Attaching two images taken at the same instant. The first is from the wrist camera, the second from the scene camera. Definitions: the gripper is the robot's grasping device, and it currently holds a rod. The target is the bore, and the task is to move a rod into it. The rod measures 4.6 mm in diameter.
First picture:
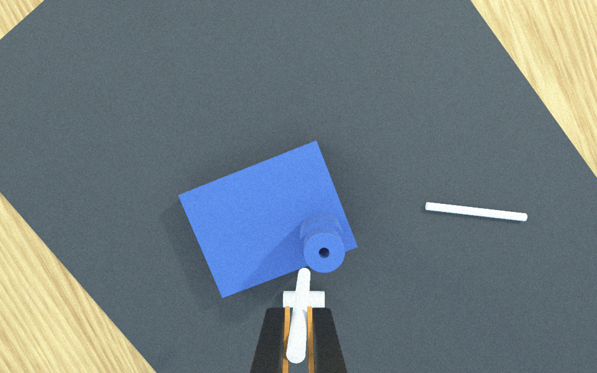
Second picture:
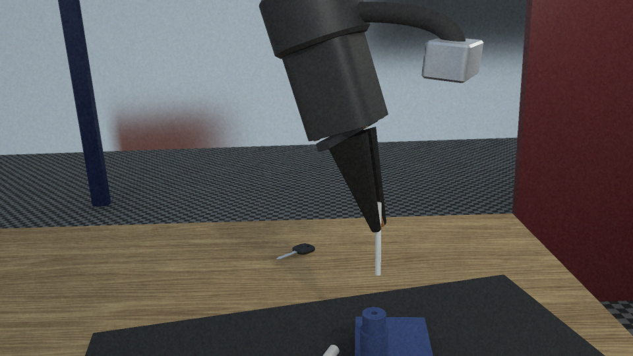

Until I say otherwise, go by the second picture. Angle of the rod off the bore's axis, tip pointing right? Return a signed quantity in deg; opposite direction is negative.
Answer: -1
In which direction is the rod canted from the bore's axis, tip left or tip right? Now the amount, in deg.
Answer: Left, 1 deg
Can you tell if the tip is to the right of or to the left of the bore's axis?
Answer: Right
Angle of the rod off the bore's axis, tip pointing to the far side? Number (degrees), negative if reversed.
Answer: -1
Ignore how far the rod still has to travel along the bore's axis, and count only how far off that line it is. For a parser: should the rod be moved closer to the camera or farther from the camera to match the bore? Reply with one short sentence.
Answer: It should be moved closer to the camera.
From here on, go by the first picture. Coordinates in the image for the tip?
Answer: (304, 273)
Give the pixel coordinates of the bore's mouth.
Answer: (324, 253)
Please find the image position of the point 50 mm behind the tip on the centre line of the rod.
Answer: (297, 335)
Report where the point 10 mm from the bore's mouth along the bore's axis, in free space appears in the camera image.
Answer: (325, 259)
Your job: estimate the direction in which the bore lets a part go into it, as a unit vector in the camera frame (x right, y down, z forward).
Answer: [0.02, -0.12, 0.99]
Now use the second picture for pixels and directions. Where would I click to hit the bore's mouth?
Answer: (374, 312)
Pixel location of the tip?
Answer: (377, 274)
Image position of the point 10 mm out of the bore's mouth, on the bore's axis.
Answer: (373, 301)
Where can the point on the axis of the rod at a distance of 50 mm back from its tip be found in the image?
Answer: (378, 214)
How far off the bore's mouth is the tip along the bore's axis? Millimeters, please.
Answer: 29.5 mm
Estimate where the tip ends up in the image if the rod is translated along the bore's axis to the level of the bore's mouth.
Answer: (378, 307)
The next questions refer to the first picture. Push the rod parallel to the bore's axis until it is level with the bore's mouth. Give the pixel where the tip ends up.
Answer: (304, 252)
